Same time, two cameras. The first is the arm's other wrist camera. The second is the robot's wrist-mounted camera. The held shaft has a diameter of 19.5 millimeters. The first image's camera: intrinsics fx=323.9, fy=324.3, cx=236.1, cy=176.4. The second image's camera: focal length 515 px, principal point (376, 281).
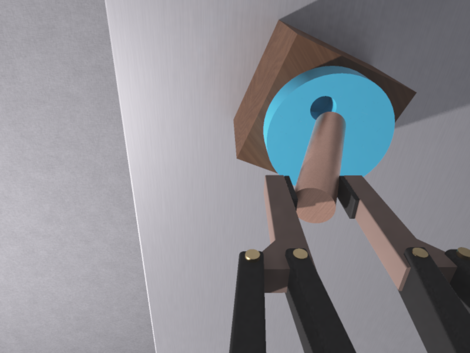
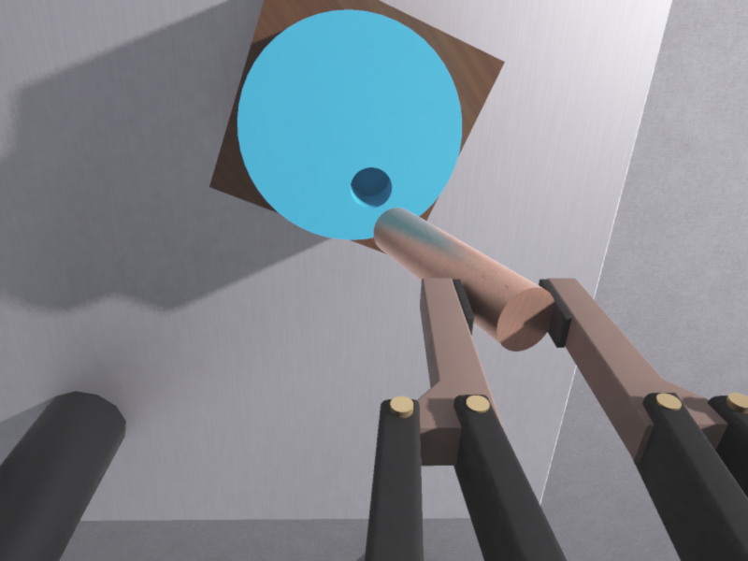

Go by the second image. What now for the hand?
Swing the held shaft's back end 21° left, pivoting on its leading end. Shift the held shaft 7 mm left and 6 mm toward the camera. Then guide it straight in.
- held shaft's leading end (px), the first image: (330, 125)
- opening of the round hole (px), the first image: (323, 108)
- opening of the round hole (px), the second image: (371, 188)
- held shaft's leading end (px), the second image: (394, 230)
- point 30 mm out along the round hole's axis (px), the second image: (373, 207)
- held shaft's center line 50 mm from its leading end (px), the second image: (458, 273)
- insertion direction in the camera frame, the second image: [-0.04, -0.45, 0.89]
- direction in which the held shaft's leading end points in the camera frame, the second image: [-0.39, -0.37, 0.84]
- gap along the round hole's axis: 45 mm
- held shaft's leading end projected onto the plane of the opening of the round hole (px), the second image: (388, 197)
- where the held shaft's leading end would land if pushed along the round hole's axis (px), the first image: (313, 102)
